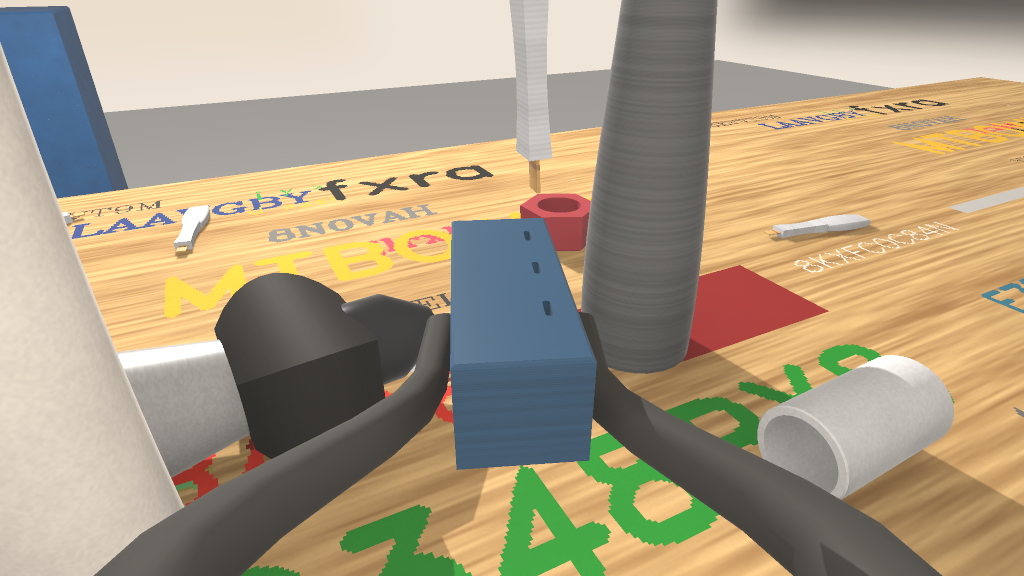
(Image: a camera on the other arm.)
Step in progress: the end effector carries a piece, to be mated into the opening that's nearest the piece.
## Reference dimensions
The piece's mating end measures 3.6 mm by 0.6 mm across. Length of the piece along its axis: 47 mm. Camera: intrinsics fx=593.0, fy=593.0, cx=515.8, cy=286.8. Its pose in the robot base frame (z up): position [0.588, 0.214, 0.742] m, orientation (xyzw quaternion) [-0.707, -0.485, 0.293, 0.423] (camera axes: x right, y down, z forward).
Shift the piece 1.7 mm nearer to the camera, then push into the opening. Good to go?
No. Tilt the piece's tail end 3 degrees to the right, pivoting on its bottom. Roll it 13 degrees clockwise, as seen from its tail end. Then make that move, and slide it straight in.
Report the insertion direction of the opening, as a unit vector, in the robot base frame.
[0.00, 0.00, -1.00]
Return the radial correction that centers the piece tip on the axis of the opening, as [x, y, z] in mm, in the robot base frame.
[1.7, -0.3, 0.0]
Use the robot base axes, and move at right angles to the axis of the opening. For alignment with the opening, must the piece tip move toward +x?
yes
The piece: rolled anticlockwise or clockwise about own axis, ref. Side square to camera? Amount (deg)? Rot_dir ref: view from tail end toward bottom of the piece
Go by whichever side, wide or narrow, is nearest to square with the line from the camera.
19 degrees anticlockwise
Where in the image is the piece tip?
[535, 189]
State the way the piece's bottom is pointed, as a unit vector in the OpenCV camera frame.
[0.05, 0.88, 0.47]
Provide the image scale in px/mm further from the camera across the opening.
2.9
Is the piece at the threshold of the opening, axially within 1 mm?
no
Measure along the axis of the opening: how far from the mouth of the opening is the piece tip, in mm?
11.8 mm
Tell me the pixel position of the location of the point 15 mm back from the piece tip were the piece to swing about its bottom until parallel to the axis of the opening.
[536, 83]
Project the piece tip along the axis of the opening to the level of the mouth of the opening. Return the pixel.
[534, 262]
